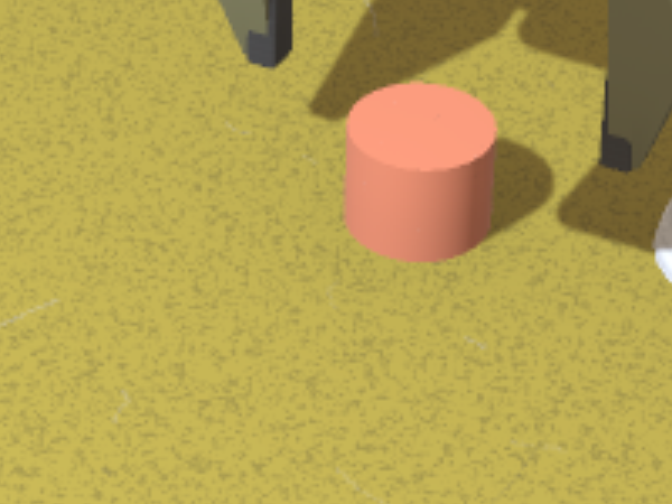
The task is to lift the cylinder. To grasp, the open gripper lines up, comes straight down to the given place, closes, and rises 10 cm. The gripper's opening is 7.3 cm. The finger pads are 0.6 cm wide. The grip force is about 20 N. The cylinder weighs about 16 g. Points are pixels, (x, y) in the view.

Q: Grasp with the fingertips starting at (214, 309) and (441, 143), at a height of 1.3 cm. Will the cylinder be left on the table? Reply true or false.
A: true
